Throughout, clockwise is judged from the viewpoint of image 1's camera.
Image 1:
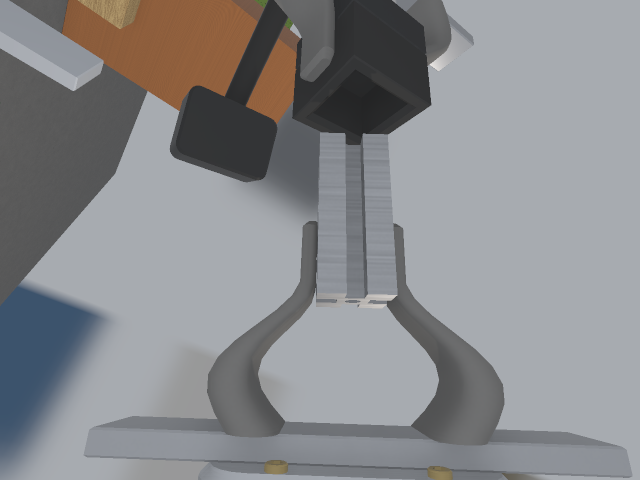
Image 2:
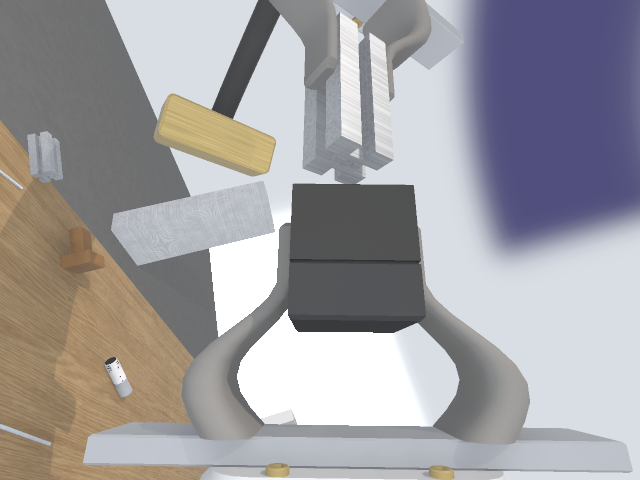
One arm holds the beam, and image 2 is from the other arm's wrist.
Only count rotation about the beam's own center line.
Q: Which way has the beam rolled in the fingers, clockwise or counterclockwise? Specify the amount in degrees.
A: 1 degree clockwise
